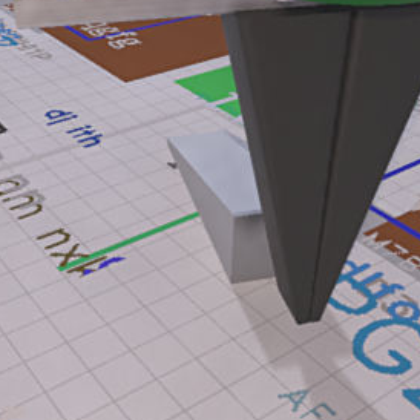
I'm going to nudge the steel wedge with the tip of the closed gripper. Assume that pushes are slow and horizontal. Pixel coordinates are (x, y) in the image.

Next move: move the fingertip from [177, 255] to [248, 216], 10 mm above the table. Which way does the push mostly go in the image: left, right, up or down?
right

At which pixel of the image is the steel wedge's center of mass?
[236, 197]

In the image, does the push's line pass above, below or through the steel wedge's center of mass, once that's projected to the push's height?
Below it

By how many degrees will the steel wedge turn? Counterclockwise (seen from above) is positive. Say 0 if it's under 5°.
17
